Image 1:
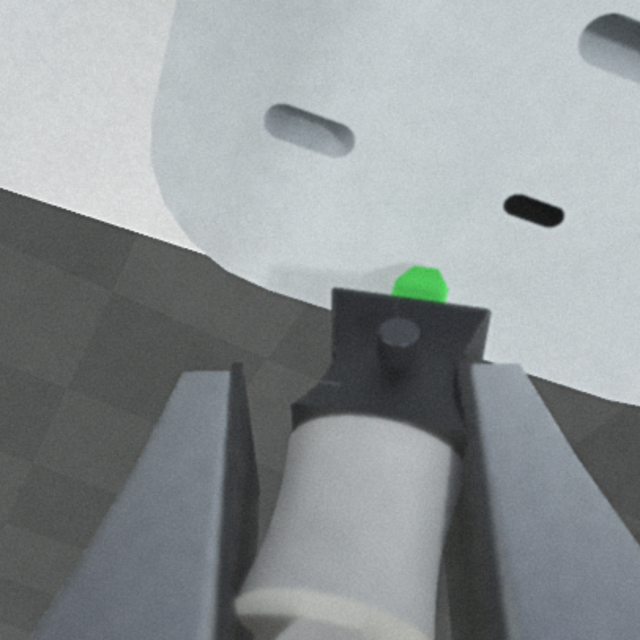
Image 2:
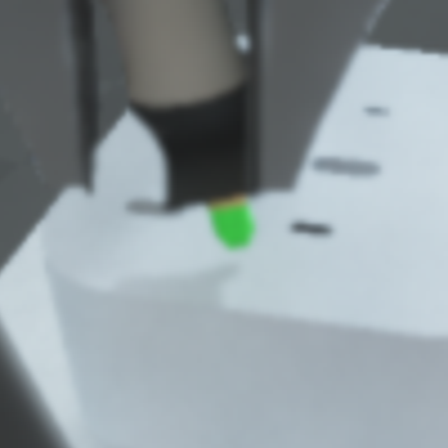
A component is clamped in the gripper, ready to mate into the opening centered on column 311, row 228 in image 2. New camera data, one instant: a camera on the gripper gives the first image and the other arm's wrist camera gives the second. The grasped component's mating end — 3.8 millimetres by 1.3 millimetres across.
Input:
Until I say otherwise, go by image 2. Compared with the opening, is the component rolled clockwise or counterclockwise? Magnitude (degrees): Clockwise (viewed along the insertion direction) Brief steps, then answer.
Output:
Across its tip, its midline runs from (229, 248) to (250, 244)
Matched to the opening, that would run from (229, 246) to (250, 246)
So it's rolled about 21° counterclockwise
So: Counterclockwise, 21°
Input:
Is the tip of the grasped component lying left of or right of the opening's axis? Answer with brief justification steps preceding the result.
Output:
Tip at (239, 246), opening at (311, 228)
Gap along the axis ≈ 1.4 mm
Pushed straight in, it lands at (241, 259)
Its miss has a component of 72.9 px left
Scale that way ≈ 10.81 px/mm
Offset = 72.9 / 10.81 = 6.7 mm
So: Left
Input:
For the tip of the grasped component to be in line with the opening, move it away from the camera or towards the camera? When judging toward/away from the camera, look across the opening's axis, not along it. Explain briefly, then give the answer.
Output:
Image 2: tip at (239, 246), opening at (311, 228)
Image 1: tip at (425, 270), opening at (533, 211)
Let g be the gap along the axis, d the offset away from image 2's camera, and s the offset to the right in image 2
s ≈ -6.7 mm
In image 2 it looks -1.2 mm out along the axis: 0.83 g + 0.55 d + 0.02 s = -1.2
In image 1 it looks 2.9 mm out along the axis: 0.61 g - 0.78 d + 0.15 s = 2.9
Solving: g = 1.3 mm, d = -4.0 mm
So: Away
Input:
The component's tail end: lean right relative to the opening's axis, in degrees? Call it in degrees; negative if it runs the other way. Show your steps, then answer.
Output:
Tip at (239, 246)
20 mm back along its center line: (179, 48)
If it were straight, that would be at (213, 46)
The difference has a component of 34.3 px left
At about 12.28 px/mm, that's 34.3 / 12.28 = 2.8 mm
Its tail end leans asin(2.8 / 20) = 8° that way, so its tip points right
So: -8
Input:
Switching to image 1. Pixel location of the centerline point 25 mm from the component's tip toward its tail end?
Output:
(345, 575)
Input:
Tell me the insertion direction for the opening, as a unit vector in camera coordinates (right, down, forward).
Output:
[0.13, -0.80, 0.59]
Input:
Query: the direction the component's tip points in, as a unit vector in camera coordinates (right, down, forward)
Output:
[0.27, -0.77, 0.58]
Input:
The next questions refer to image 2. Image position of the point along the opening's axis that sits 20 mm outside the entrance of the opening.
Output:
(293, 34)
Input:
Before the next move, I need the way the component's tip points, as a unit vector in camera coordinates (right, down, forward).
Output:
[0.12, 0.73, 0.67]
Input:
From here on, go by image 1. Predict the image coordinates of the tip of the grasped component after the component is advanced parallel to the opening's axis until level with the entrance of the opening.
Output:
(426, 257)
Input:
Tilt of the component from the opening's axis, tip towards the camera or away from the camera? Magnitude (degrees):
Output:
Away, 2°
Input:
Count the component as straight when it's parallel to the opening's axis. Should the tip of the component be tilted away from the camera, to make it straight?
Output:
No
